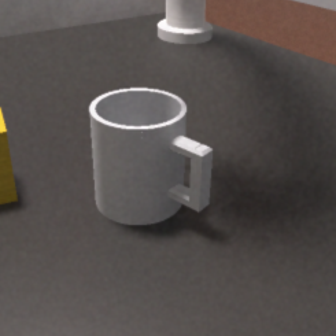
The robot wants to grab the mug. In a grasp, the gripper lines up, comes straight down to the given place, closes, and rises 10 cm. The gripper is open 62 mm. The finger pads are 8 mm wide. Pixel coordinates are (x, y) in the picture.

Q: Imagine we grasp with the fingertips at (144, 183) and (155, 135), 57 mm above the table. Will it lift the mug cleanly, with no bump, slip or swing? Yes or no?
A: Yes
